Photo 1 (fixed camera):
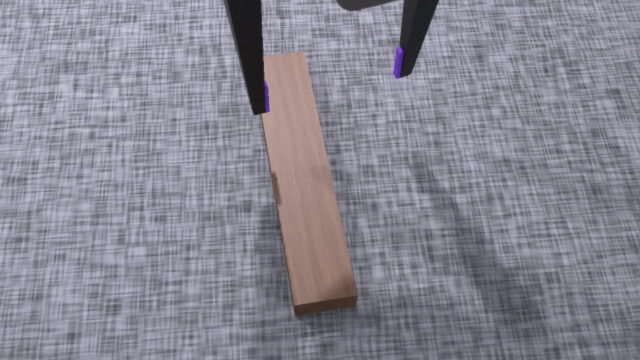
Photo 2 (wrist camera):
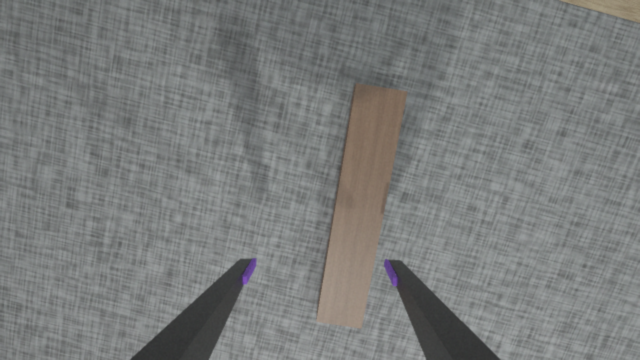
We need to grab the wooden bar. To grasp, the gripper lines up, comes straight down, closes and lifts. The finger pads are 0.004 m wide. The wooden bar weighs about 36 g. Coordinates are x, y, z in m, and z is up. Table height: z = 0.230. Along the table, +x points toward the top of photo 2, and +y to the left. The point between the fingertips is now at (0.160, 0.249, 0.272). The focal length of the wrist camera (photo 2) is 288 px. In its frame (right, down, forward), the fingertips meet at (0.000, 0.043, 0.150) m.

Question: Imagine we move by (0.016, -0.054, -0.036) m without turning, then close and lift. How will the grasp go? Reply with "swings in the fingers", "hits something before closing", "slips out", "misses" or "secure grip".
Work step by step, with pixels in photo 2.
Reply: Open fingertips: (354, 213) and (459, 214)
Their height above the table: 0.006 m
Way in: a finger hits the wooden bar at (354, 218).
Answer: hits something before closing
